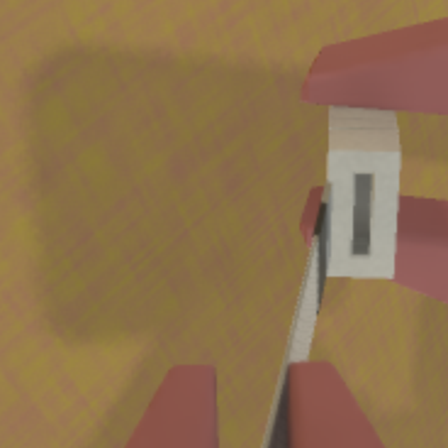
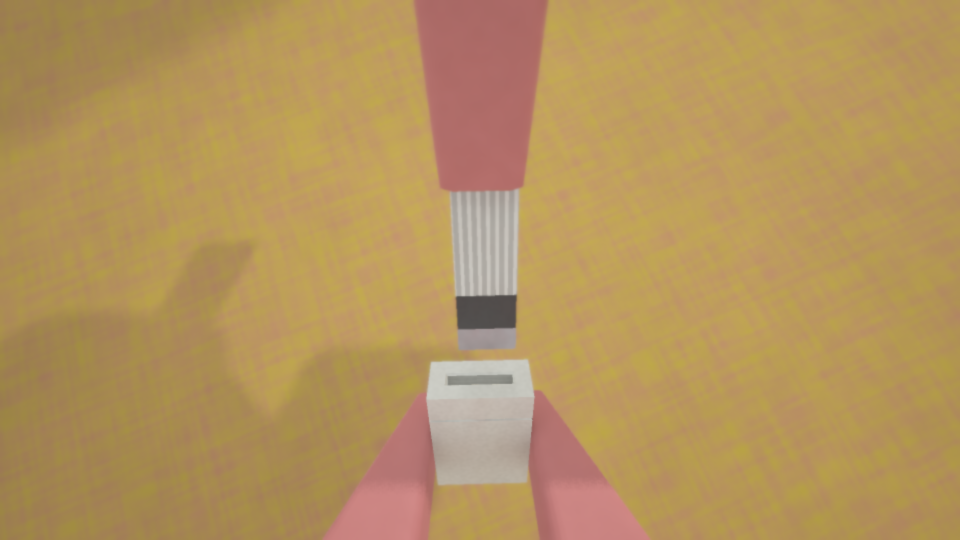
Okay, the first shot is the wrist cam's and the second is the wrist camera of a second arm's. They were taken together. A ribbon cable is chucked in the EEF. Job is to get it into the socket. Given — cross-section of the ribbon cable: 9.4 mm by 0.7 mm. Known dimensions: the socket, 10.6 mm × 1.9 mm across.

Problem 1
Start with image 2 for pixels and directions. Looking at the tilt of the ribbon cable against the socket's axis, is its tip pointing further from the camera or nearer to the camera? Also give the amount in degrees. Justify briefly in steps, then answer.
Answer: If it were straight, the ribbon cable would be seen about 46° from end-on
It's seen about 53° from end-on
Its rear end leans 53 - 46 = 7° further from the camera, so its tip points nearer to the camera
Answer: nearer, 7°
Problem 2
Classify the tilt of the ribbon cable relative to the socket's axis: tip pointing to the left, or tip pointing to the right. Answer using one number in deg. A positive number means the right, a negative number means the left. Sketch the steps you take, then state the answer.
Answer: Tip at (487, 348)
20 mm back along its center line: (485, 233)
If it were straight, that would be at (486, 239)
The difference has a component of 0.7 px to the left
At about 7.18 px/mm, that's 0.7 / 7.18 = 0.1 mm
Its rear end leans asin(0.1 / 20) = 0° that way
Answer: 0
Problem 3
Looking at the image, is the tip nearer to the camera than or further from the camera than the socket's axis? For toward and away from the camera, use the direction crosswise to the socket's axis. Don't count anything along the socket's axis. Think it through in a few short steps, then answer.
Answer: Image 2: tip at (487, 348), socket at (479, 378)
Image 1: tip at (328, 220), socket at (362, 216)
Let g be the gap along the axis, d the offset away from image 2's camera, and s the offset to the right in image 2
s ≈ 1.2 mm
In image 2 it looks 4.8 mm out along the axis: 0.67 g + 0.74 d - 0.01 s = 4.8
In image 1 it looks -3.7 mm across the axis (right is positive): -1.0 d + 0.09 s = -3.7
Solving: g = 3.0 mm, d = 3.8 mm
Answer: further
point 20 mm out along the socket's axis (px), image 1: (367, 336)
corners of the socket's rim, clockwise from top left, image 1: (354, 174), (372, 175), (369, 256), (351, 256)
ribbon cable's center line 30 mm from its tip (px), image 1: (280, 428)
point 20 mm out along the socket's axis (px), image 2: (477, 272)
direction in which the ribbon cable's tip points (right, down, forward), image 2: [0.02, 0.91, 0.42]
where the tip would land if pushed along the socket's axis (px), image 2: (487, 361)
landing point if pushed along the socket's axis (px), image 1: (328, 205)
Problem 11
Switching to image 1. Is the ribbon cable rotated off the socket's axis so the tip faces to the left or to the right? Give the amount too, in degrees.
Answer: right, 7°
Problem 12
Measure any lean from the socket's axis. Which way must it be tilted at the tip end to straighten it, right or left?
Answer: left
